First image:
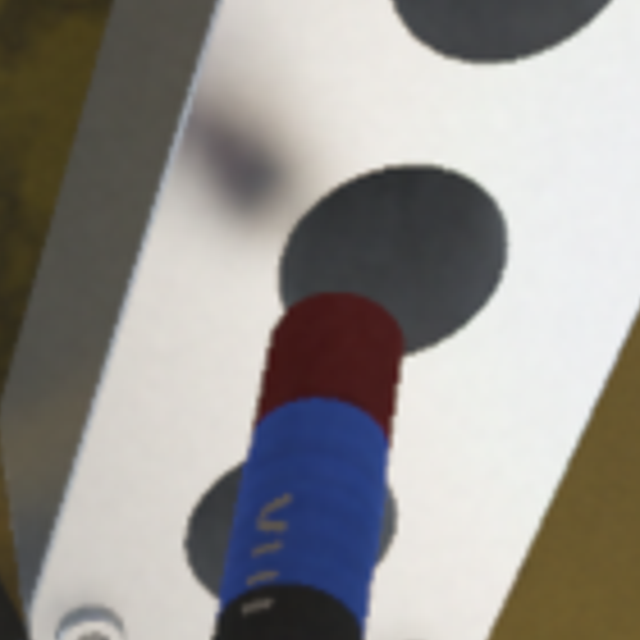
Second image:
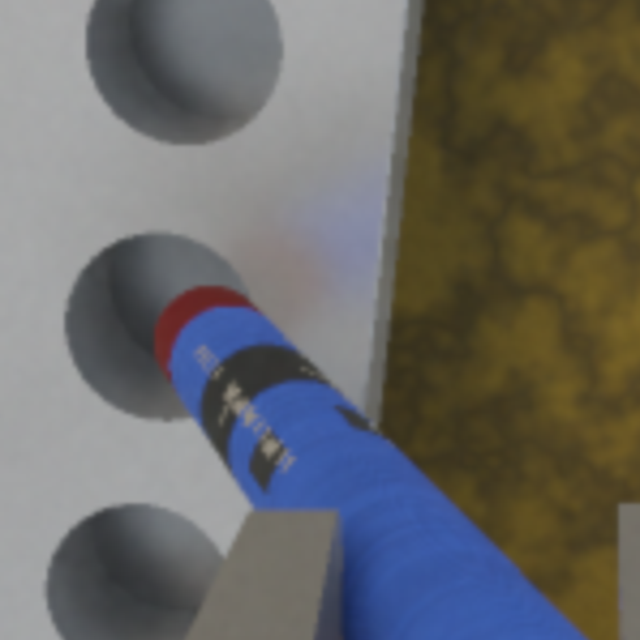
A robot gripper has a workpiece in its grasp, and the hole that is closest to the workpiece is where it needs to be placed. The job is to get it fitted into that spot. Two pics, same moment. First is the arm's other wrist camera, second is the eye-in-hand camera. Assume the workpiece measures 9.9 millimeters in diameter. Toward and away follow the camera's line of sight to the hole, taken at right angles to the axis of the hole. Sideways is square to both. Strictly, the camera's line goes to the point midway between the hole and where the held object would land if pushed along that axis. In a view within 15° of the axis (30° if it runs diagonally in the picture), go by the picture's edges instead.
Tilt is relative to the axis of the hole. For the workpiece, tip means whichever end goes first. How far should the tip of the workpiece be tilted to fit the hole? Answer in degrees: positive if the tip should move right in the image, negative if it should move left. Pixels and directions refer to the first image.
-13°
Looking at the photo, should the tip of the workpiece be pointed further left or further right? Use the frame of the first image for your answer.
It should be pointed further left.
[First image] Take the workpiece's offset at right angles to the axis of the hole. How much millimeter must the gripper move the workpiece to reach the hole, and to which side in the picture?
5 mm to the right
